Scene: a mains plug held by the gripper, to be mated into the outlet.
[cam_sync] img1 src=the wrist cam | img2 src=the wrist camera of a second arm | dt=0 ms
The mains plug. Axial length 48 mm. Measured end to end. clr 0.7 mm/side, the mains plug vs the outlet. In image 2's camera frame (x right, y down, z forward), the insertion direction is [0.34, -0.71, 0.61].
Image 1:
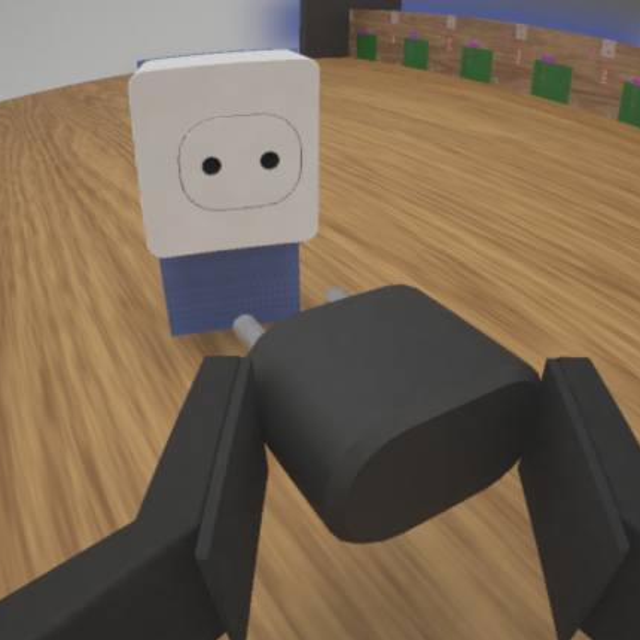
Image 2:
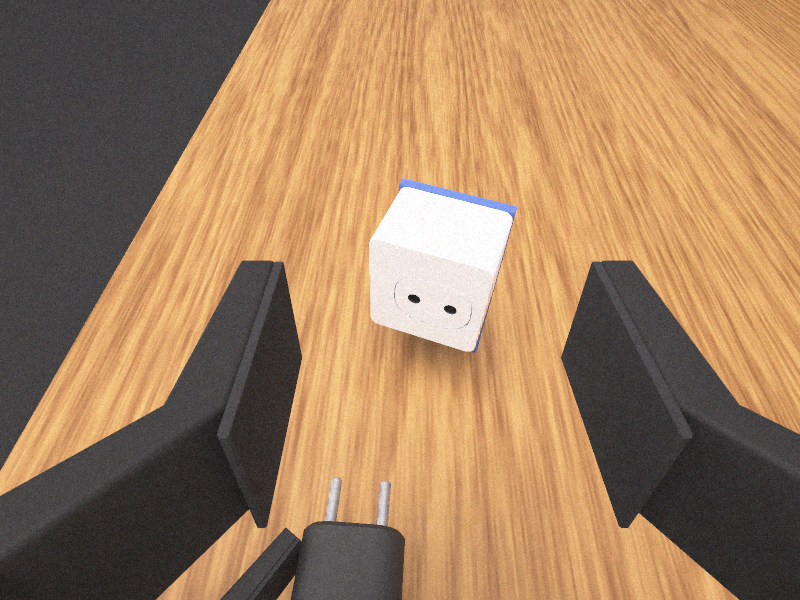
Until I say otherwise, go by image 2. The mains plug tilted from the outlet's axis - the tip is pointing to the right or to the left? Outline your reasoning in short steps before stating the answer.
Tip at [361, 480]
30 mm back along its center line: [350, 566]
If it were straight, that would be at [327, 561]
The difference has a component of 23.3 px to the right
At about 2.88 px/mm, that's 23.3 / 2.88 = 8.1 mm
Its back end leans asin(8.1 / 30) = 16° that way, so its tip points to the left
So: Left

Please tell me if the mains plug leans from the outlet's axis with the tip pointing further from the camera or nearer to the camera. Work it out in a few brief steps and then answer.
If it were straight, the mains plug would be seen about 73° from end-on
It's seen about 69° from end-on
Its back end leans 73 - 69 = 4° nearer to the camera, so its tip points further from the camera
So: Further

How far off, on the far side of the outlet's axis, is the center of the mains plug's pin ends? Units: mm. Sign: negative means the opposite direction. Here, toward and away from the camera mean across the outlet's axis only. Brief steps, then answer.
Image 2: tip at [361, 480], outlet at [432, 304]
Image 1: tip at [289, 309], outlet at [240, 163]
Let g be the gap along the axis, d the offset away from image 2's camera, and s the offset to the right in image 2
s ≈ 1.1 mm
In image 2 it looks 73.8 mm out along the axis: 0.78 g + 0.63 d = 73.8
In image 1 it looks 28.7 mm out along the axis: 0.27 g + 0.87 d + 0.41 s = 28.7
Solving: g = 91.3 mm, d = 4.1 mm
So: 4.1

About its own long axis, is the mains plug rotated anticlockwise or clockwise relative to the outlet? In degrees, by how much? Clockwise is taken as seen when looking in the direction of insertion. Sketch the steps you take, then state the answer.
Across its tip, its midline runs from [331, 478] to [390, 482]
Matched to the outlet, that would run from [331, 478] to [390, 483]
So it's rolled about 2° anticlockwise
So: 2 degrees anticlockwise
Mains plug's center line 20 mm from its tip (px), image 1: [343, 360]
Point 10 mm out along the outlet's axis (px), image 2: [425, 319]
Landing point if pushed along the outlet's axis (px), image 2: [431, 309]
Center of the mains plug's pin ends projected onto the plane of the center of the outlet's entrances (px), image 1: [242, 175]
